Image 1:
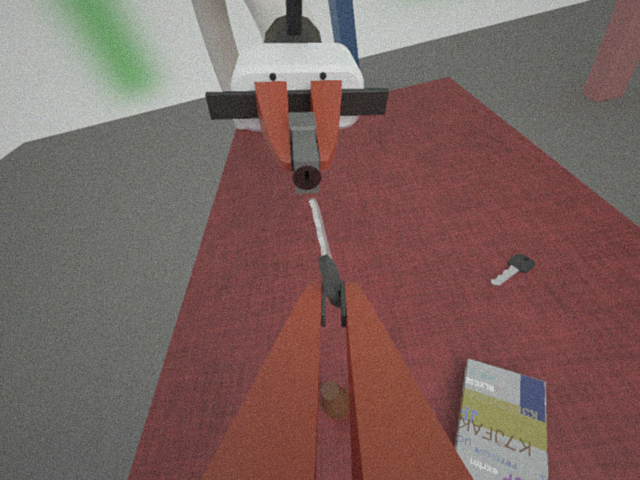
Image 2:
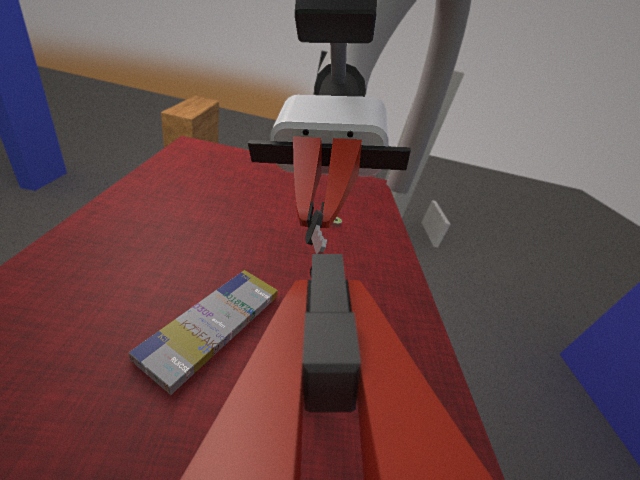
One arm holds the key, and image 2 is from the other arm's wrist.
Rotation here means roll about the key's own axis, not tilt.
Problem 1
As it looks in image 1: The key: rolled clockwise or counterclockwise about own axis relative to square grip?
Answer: Counterclockwise
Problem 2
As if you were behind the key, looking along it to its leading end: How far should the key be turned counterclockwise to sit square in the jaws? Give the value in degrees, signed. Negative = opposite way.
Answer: -19
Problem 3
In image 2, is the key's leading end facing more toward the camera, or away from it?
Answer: Toward
